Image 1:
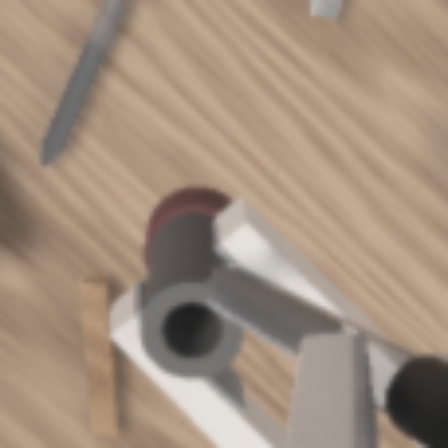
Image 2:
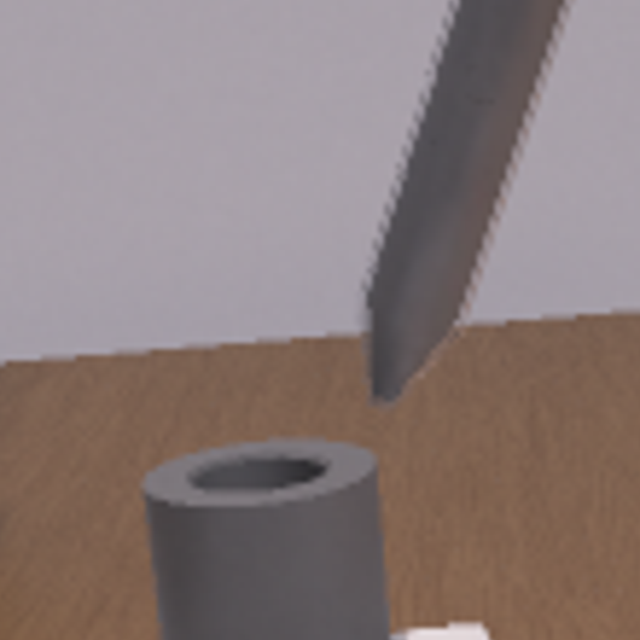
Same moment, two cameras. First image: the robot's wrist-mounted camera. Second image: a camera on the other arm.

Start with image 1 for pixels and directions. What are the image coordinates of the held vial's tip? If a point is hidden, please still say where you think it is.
(214, 280)
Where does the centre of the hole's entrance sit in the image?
(191, 331)
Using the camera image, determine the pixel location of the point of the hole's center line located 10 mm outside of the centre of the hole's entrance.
(190, 354)
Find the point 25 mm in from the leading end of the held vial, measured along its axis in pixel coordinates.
(265, 308)
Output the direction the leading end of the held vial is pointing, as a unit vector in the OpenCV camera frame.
[-0.39, -0.17, 0.90]
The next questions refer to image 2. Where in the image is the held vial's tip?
(379, 405)
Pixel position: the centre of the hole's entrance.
(259, 471)
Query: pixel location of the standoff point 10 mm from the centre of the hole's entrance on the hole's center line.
(247, 351)
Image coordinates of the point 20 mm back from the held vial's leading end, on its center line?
(454, 176)
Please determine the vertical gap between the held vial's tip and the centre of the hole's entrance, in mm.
3.0
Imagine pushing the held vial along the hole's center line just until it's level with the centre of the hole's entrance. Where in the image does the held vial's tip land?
(382, 440)
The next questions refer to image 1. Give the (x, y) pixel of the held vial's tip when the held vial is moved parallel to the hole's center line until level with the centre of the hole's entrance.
(214, 274)
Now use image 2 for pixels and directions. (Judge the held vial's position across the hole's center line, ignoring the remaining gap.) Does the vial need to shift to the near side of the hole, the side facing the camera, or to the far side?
near
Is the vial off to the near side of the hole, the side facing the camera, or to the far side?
far
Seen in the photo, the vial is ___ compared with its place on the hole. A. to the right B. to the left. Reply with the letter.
A
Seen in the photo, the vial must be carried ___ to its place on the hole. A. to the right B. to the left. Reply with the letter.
B
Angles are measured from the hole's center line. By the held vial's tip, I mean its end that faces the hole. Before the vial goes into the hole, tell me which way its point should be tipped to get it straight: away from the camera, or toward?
Toward
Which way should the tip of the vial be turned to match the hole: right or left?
Right
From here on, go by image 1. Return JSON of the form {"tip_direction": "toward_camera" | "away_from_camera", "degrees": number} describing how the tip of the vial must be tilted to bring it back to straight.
{"tip_direction": "toward_camera", "degrees": 11}
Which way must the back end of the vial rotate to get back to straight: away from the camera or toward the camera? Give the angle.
Away from the camera, 11°
